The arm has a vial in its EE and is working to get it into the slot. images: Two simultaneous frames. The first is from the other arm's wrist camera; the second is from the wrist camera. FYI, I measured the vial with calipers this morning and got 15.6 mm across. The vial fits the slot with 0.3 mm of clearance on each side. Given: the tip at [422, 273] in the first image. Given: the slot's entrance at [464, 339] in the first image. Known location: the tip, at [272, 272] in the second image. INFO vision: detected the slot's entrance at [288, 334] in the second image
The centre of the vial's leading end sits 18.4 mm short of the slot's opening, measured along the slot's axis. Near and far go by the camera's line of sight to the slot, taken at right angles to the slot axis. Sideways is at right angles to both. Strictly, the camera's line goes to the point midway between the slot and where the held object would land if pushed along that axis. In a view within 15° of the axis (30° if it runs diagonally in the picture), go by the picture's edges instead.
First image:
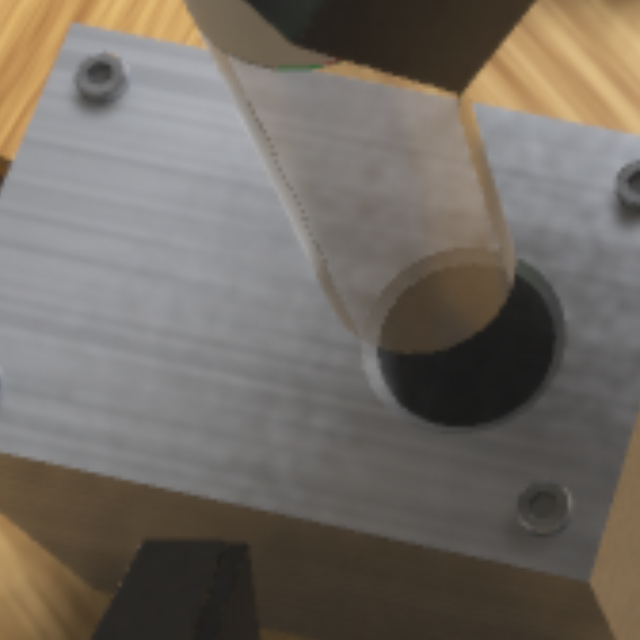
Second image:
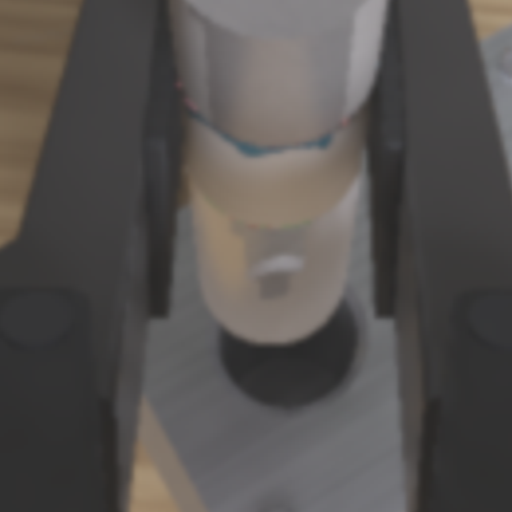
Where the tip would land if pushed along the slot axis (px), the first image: [465, 360]
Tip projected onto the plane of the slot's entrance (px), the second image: [274, 323]
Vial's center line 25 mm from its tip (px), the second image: [274, 200]
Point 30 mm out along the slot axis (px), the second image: [287, 247]

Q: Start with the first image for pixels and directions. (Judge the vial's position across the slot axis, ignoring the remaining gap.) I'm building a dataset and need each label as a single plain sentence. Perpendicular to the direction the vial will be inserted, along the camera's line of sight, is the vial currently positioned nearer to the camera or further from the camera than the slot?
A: It is positioned nearer to the camera.
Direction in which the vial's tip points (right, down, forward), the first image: [-0.01, 0.42, 0.91]

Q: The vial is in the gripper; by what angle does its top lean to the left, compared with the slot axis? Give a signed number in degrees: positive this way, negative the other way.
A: -3

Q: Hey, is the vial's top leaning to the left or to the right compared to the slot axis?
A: Right
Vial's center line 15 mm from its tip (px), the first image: [387, 181]
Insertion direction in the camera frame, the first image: [0.02, 0.37, 0.93]

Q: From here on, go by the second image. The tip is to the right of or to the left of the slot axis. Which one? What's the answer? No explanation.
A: Left

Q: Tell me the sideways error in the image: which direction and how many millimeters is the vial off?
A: Left, 1.5 mm

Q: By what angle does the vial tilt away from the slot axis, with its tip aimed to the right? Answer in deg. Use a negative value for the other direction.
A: -1
